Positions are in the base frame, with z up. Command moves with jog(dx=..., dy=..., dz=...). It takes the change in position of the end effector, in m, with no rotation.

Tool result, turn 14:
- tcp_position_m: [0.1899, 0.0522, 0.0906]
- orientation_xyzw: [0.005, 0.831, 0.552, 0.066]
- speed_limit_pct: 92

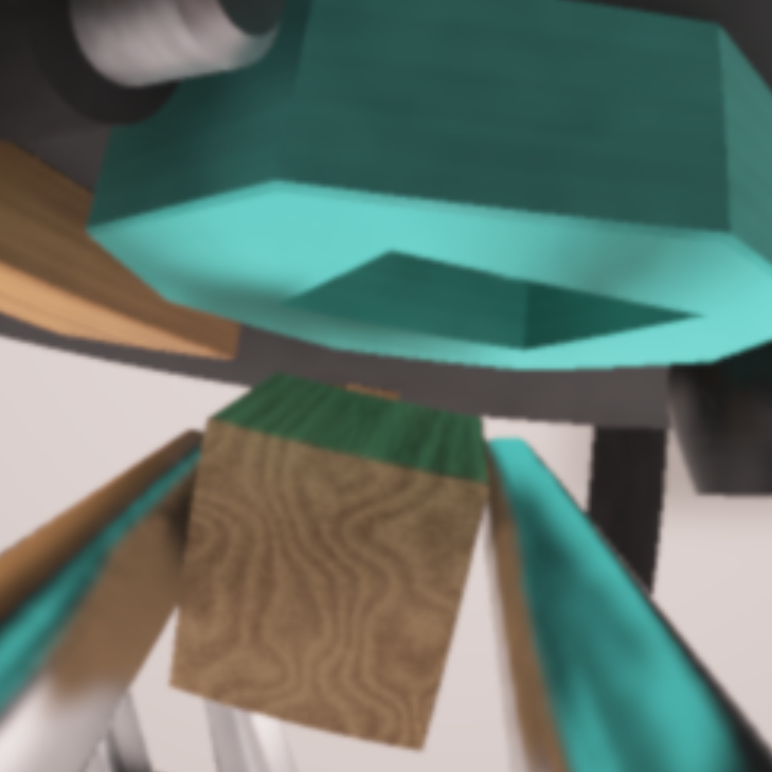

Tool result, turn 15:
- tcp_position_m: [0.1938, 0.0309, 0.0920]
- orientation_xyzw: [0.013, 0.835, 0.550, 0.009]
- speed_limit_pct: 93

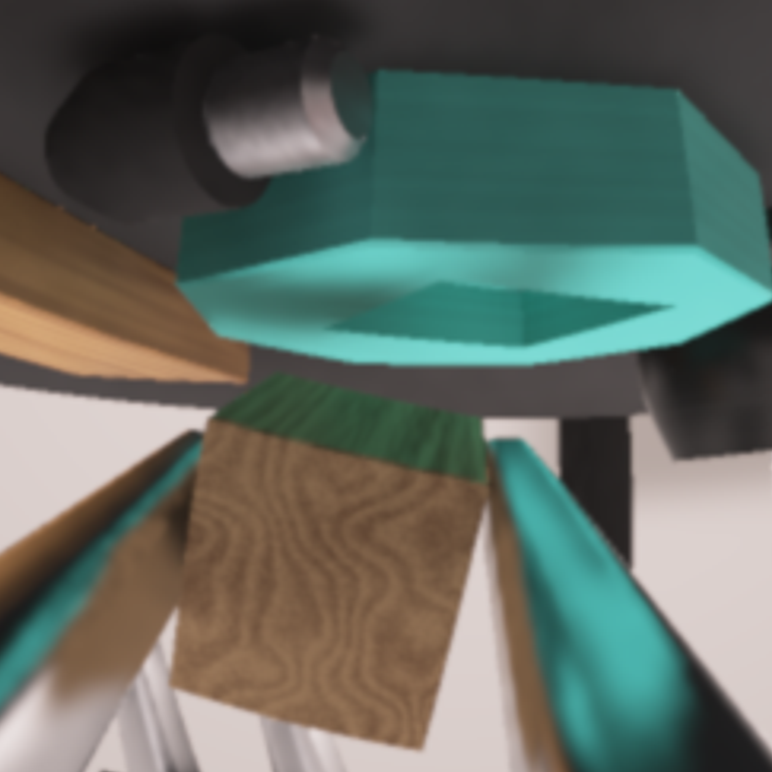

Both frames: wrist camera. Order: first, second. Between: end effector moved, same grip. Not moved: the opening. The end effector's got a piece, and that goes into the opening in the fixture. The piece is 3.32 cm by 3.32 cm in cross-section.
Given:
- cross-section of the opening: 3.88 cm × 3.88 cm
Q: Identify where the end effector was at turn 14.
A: [0.1899, 0.0522, 0.0906]
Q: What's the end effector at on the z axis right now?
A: 0.0920
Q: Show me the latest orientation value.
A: [0.013, 0.835, 0.550, 0.009]
